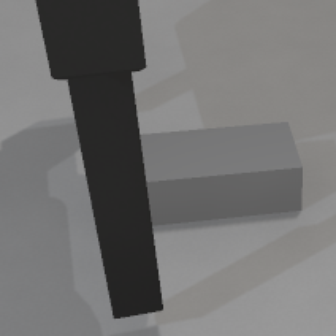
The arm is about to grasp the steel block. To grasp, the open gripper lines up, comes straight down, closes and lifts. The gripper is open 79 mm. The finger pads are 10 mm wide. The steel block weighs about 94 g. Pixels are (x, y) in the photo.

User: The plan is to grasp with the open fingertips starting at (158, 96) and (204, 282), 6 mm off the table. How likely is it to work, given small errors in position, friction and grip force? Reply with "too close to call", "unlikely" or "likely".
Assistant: likely
